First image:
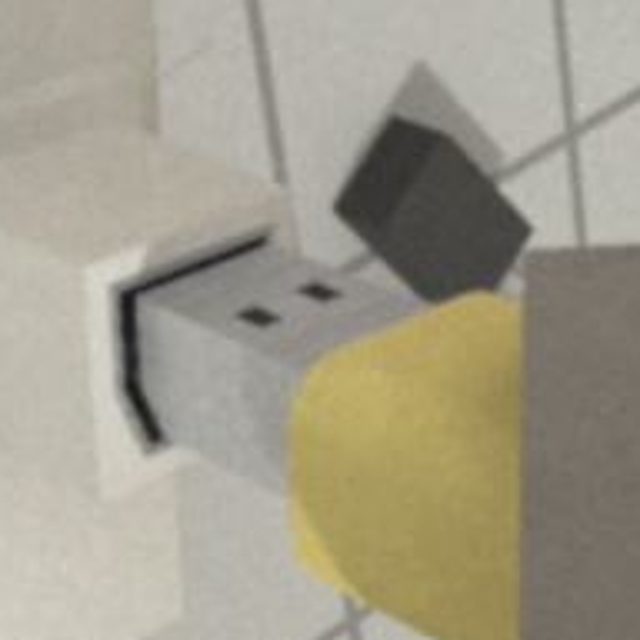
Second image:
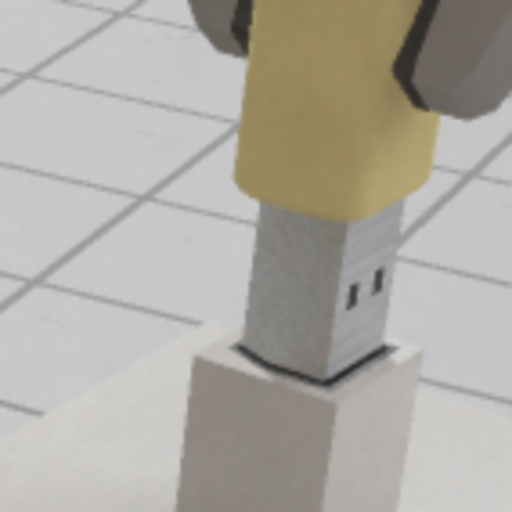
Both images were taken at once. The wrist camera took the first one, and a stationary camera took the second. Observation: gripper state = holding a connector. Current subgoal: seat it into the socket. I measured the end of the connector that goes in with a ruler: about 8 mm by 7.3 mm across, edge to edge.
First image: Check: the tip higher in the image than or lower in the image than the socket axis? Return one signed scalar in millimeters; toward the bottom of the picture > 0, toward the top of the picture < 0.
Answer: -0.2
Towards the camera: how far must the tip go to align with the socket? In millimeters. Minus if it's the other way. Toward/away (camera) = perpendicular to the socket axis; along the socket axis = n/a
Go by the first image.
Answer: 0.3
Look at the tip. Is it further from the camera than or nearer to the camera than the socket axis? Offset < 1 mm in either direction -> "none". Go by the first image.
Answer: none
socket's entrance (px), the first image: (197, 344)
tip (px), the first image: (205, 342)
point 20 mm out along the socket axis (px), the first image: (532, 496)
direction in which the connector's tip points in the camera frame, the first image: [-0.63, -0.28, 0.72]
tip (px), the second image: (307, 350)
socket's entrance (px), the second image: (309, 351)
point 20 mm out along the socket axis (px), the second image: (348, 69)
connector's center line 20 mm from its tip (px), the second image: (347, 67)
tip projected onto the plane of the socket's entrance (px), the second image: (307, 353)
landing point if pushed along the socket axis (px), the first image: (203, 341)
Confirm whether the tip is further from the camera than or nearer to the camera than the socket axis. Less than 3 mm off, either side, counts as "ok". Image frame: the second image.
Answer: ok
